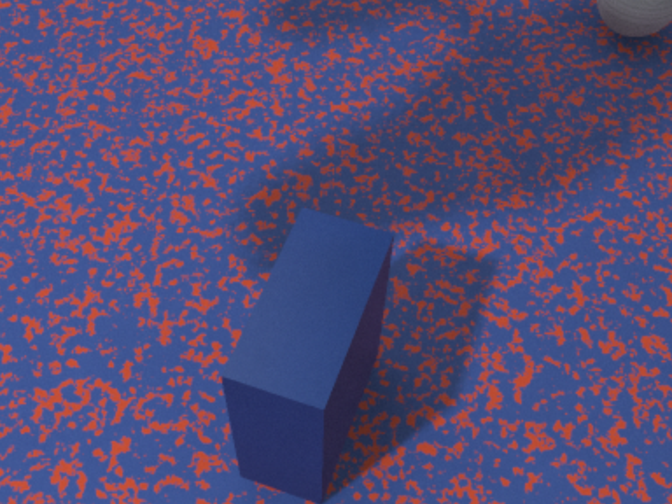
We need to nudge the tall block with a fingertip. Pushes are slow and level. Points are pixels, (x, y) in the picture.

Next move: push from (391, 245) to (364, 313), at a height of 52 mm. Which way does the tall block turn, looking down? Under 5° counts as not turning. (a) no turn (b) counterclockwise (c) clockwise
c
